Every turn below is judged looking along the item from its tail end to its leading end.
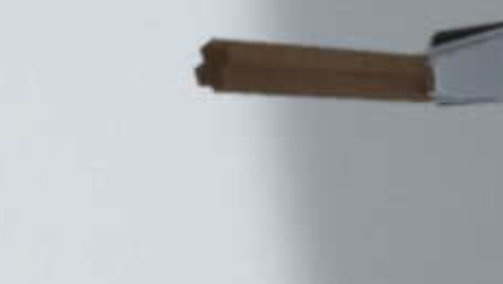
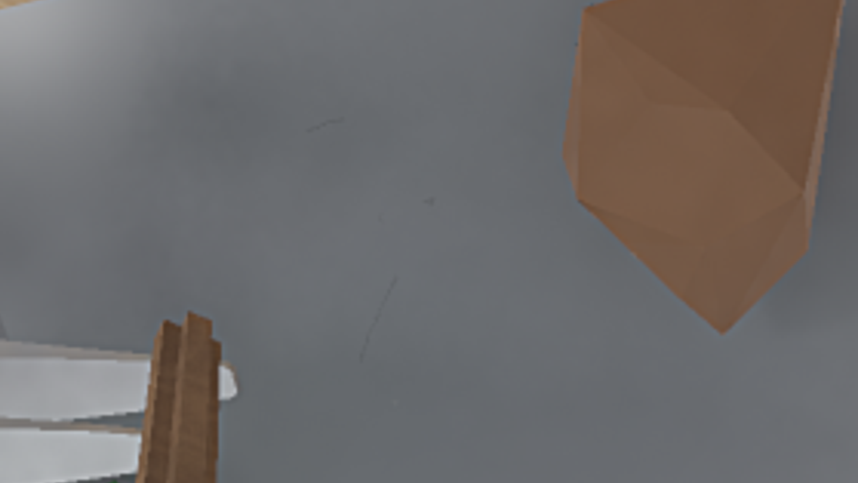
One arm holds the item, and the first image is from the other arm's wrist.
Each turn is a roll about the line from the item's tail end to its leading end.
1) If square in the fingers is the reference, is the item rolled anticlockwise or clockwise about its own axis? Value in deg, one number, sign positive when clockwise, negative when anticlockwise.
23
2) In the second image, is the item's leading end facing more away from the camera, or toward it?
away
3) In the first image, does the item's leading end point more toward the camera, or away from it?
toward
